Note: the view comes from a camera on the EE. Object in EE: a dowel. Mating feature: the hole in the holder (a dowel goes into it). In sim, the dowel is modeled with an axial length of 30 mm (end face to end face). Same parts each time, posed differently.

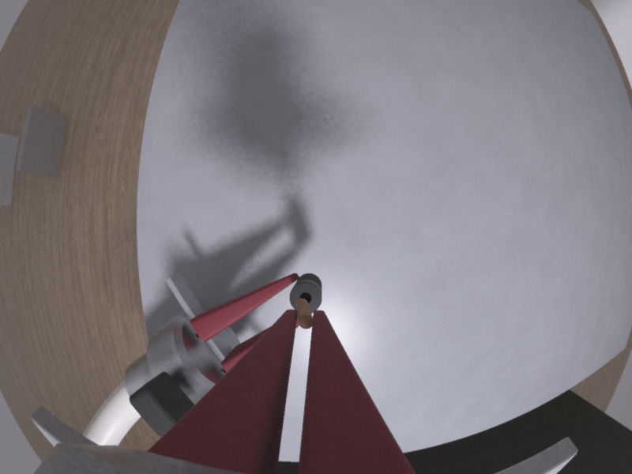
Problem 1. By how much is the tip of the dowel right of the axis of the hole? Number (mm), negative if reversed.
-0.9

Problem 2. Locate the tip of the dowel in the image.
(301, 304)

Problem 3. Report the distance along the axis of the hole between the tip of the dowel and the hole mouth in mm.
Unclear when looking along the axis: roughly 8 to 24 mm. A look from the side would settle it.

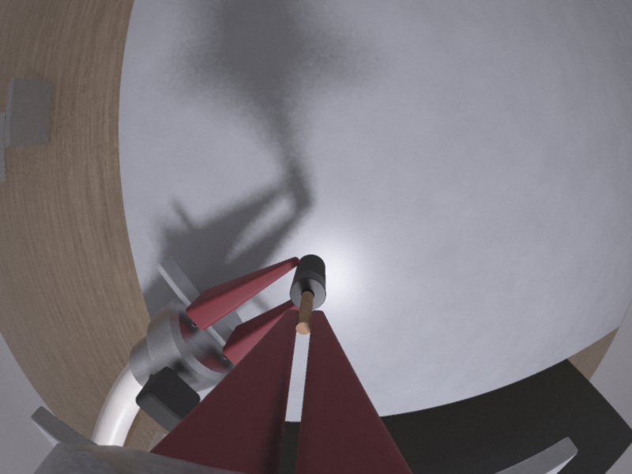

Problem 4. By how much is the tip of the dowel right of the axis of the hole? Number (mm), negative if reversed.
0.0

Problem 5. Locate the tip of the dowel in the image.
(307, 296)

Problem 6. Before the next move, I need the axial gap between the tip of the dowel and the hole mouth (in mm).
2.7 mm
